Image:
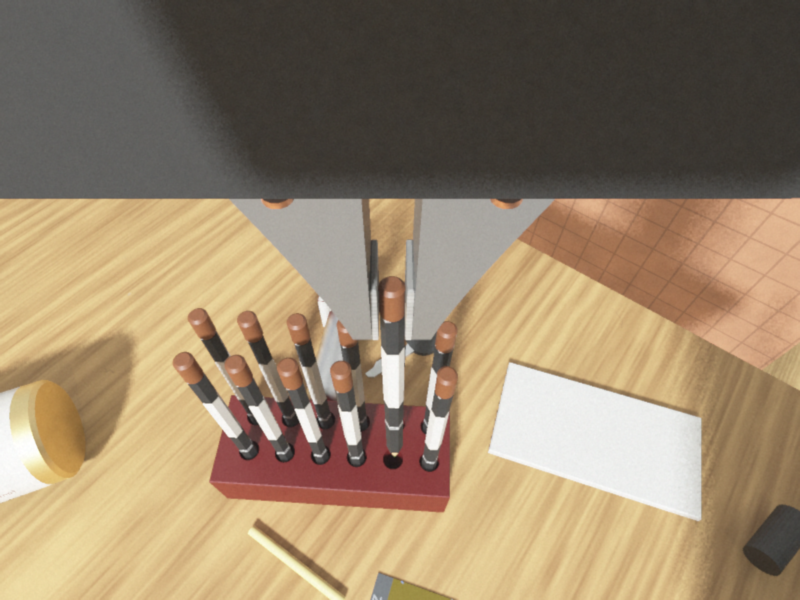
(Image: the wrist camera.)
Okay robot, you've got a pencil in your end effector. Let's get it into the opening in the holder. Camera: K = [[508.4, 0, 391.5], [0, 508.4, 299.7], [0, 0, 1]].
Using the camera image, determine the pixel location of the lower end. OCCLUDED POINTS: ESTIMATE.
(394, 455)

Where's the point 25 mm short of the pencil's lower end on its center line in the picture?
(394, 435)

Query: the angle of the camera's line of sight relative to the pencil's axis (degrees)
19°

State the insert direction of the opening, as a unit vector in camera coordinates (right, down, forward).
[0.00, 0.56, 0.83]

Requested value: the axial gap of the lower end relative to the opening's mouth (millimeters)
16.4 mm

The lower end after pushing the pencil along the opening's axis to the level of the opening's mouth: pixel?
(394, 465)

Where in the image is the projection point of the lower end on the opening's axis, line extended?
(393, 448)

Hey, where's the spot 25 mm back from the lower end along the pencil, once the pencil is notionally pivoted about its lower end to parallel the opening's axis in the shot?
(395, 437)

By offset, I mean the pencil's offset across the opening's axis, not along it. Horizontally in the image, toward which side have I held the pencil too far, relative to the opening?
The right.

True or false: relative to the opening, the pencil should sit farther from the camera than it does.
True

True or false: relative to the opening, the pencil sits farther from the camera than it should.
False

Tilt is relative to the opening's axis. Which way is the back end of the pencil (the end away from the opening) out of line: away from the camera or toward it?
Away from the camera

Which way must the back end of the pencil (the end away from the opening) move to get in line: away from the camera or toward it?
Toward it

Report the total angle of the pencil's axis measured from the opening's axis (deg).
2°
